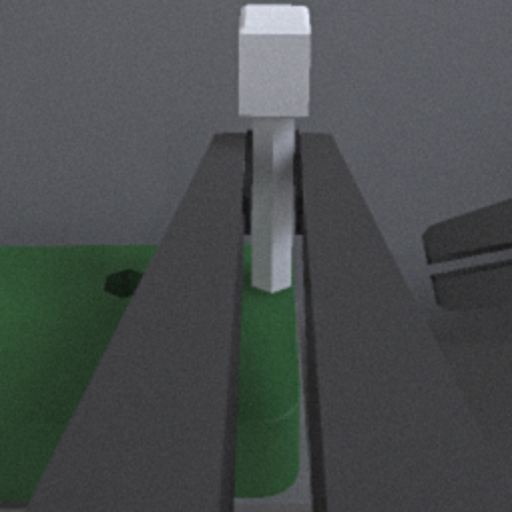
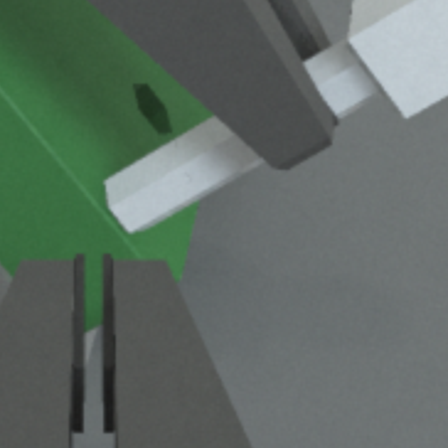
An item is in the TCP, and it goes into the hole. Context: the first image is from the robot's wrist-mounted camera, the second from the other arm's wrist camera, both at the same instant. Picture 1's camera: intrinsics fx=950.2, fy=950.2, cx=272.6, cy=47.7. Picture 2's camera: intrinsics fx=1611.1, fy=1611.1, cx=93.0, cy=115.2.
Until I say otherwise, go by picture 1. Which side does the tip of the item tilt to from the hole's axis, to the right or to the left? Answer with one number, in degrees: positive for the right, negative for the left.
-1
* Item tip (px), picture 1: (271, 281)
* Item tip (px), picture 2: (121, 207)
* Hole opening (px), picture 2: (152, 108)
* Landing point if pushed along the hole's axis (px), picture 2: (120, 208)
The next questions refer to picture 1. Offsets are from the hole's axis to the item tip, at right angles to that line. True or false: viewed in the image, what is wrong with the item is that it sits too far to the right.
True
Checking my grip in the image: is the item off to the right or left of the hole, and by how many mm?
Right, 28.3 mm
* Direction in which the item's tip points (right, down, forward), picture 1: [-0.01, 0.92, 0.39]
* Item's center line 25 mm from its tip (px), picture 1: (272, 170)
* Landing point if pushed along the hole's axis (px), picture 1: (271, 282)
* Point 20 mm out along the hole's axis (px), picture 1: (119, 195)
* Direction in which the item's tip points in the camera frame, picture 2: [-0.77, 0.48, 0.42]
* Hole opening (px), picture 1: (126, 283)
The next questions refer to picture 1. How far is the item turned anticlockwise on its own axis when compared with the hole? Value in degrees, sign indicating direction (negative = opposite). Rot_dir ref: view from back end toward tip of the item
-1
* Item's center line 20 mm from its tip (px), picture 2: (247, 134)
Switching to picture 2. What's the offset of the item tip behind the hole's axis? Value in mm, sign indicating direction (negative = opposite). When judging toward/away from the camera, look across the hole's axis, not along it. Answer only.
-26.8
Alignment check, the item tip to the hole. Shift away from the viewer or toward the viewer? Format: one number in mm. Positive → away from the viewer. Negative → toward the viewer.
+26.8
